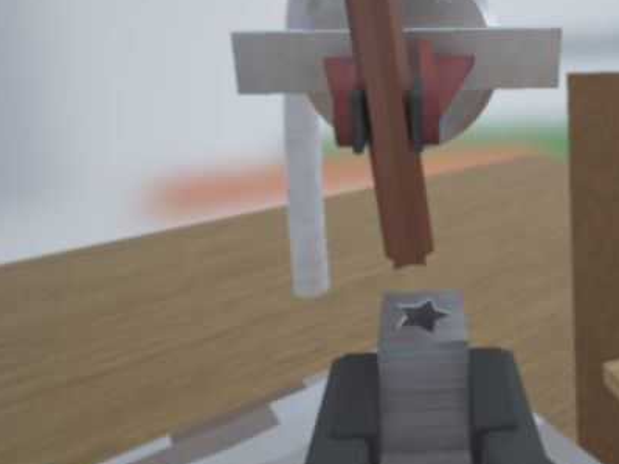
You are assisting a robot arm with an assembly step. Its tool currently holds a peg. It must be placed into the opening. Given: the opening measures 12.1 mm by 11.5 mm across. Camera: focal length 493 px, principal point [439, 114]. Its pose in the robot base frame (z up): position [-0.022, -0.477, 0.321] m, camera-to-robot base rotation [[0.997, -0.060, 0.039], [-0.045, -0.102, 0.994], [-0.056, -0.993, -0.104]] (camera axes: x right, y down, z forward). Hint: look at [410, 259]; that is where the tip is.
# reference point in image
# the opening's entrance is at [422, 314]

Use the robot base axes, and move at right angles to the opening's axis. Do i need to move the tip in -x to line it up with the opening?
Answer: No
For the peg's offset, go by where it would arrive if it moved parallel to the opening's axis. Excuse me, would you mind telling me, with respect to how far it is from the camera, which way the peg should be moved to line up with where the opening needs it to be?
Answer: Nearer the camera
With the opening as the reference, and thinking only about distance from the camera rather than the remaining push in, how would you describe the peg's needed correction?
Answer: Closer to the camera
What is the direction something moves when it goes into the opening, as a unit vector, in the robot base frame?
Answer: [-0.04, 0.12, -0.99]
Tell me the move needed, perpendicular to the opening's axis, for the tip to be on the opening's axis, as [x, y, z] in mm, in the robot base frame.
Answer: [2.4, -4.9, -0.7]
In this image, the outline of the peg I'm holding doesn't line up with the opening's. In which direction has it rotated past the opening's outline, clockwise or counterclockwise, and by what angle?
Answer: Counterclockwise, 20°.
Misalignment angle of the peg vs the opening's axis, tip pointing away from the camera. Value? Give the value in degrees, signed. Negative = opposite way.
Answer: -3
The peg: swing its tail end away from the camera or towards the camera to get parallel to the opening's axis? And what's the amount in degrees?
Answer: 3 degrees towards
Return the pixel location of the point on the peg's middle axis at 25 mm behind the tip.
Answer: [394, 154]
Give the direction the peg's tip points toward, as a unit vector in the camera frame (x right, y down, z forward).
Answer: [0.13, 0.98, 0.17]
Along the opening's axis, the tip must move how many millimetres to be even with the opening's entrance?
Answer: 11.0 mm
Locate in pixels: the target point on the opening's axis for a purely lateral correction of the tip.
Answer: [421, 270]
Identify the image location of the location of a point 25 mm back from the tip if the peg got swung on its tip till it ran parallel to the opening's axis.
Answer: [407, 155]
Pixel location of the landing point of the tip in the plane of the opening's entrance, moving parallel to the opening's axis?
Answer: [411, 302]
